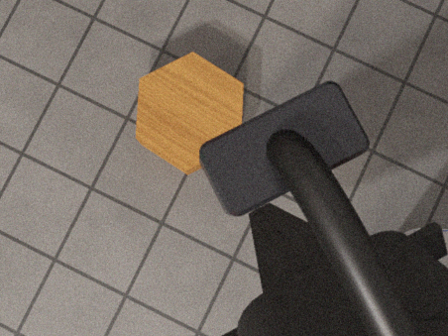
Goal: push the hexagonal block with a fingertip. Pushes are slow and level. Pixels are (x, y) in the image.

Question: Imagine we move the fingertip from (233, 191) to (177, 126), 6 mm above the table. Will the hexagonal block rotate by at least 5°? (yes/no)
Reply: yes
